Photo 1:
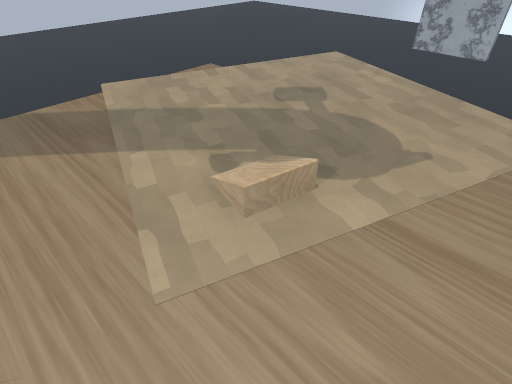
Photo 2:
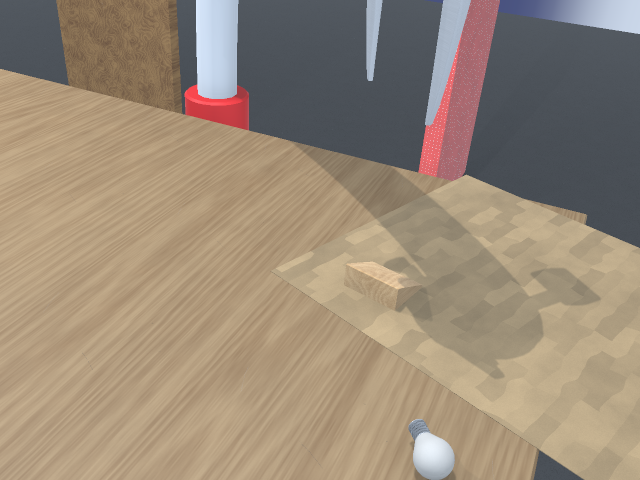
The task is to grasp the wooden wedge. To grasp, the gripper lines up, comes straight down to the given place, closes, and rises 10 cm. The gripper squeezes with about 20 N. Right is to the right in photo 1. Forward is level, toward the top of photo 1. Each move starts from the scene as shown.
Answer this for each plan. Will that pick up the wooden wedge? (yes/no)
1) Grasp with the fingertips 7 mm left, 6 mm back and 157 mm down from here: no
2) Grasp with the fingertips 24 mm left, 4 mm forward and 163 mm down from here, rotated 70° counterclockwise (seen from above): no
